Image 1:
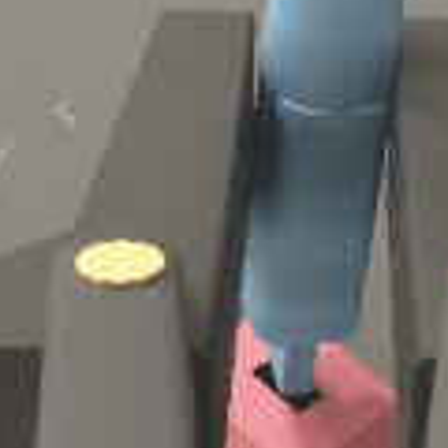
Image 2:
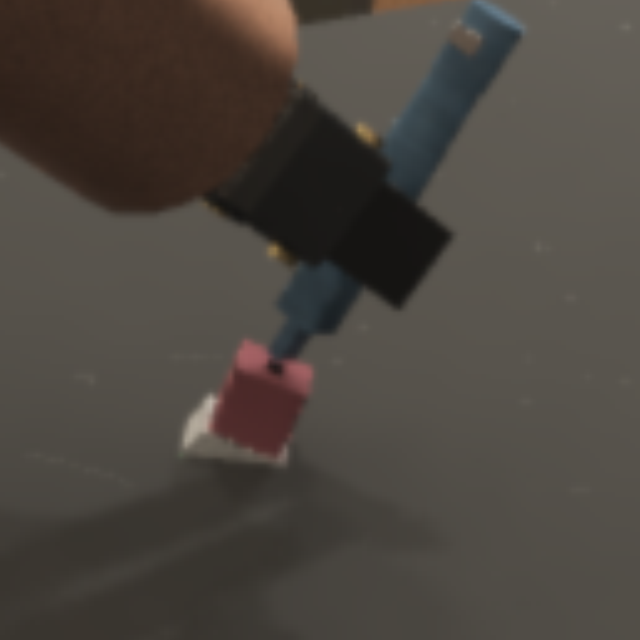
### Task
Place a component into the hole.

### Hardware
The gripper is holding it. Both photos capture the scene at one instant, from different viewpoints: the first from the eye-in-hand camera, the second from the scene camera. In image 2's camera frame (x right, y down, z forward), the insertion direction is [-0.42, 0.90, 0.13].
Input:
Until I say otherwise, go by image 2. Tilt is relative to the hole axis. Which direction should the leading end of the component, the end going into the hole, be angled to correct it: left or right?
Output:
right
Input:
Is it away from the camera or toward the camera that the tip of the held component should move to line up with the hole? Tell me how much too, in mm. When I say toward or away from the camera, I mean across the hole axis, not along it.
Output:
0 mm
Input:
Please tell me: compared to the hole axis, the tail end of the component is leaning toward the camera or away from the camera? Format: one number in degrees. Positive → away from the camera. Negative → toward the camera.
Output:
2
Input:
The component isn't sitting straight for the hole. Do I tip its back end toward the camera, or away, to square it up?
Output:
Toward
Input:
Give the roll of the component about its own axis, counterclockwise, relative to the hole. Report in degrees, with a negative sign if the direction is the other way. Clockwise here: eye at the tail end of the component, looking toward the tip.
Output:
-29
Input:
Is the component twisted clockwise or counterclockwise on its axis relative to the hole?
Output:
clockwise
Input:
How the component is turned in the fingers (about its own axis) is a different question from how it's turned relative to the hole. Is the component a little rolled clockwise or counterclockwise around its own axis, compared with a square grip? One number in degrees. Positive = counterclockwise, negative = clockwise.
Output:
15
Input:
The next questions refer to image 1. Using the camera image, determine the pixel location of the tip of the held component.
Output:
(287, 369)
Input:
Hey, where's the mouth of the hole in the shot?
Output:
(287, 384)
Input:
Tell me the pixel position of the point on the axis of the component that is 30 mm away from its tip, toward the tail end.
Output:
(328, 65)
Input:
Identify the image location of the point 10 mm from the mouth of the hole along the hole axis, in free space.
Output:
(288, 300)
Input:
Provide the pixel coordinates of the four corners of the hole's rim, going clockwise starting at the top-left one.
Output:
(249, 372), (276, 354), (326, 396), (299, 414)
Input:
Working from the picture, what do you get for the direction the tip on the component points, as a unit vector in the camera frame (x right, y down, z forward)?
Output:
[-0.15, 0.81, 0.57]
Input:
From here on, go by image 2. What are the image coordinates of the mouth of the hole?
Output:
(275, 367)
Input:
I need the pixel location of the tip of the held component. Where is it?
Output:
(280, 357)
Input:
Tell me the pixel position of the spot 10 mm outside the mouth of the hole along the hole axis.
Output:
(301, 311)
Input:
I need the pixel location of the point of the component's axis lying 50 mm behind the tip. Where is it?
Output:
(450, 90)
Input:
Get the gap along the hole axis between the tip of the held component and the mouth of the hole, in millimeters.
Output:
2 mm
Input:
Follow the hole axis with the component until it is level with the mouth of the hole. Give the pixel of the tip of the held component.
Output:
(275, 367)
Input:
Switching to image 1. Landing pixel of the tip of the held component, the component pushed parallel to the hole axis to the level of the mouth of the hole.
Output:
(287, 384)
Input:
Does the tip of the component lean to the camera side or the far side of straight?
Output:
It leans to the camera side, by 6°.
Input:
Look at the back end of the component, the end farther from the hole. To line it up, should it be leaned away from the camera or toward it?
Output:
Toward it
